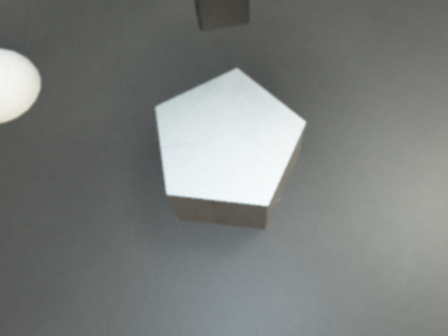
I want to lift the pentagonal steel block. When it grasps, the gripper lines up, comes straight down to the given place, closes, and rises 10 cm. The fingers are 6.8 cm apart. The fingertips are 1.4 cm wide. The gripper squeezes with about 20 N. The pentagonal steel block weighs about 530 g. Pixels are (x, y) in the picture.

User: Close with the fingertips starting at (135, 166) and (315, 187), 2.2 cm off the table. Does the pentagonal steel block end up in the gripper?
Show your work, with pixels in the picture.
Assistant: Way in: clear.
The fingers overlap it by 1.1 cm from their tips.
Width at the pads: 4.7 cm
Once gripped, the pads press on it about 20° from head-on.
Weight: about 530 g
Center of mass: (228, 153), 1.2 cm horizontally from the middle of where it's gripped
The pads can hold that.
Answer: Yes.
